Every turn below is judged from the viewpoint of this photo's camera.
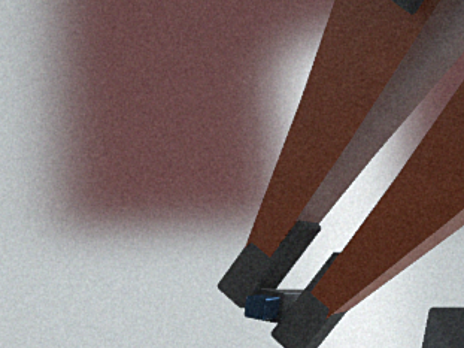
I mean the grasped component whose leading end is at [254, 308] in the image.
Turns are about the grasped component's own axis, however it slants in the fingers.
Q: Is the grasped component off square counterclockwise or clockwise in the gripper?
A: counterclockwise
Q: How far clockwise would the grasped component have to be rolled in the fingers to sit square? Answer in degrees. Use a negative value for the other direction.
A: 30.5
